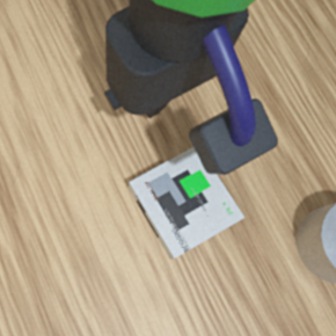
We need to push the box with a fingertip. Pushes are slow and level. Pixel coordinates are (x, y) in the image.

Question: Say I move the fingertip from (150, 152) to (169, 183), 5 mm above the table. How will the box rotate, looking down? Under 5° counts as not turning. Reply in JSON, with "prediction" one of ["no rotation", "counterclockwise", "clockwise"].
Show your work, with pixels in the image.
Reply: In the image, it goes mostly down.
The center of mass is at (183, 202).
The push's line passes through the center of mass.
Pushing down, through the center of mass, slides it with almost no turn.
Answer: {"prediction": "no rotation"}
